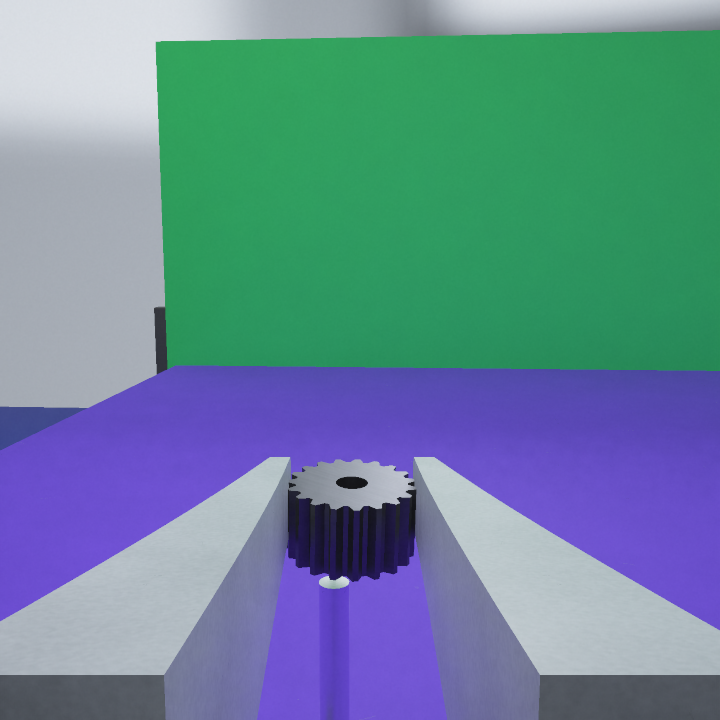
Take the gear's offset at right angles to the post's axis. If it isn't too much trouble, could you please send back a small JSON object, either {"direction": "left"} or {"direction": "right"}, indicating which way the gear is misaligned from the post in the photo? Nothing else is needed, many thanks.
{"direction": "right"}
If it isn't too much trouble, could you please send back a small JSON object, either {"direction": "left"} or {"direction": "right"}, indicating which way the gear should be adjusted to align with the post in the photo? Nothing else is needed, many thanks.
{"direction": "left"}
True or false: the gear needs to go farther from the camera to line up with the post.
False
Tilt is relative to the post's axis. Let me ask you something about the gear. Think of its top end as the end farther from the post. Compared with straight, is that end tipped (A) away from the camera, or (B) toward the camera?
B
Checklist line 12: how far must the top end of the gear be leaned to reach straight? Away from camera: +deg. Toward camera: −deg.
5°
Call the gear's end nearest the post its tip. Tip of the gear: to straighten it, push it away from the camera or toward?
Toward
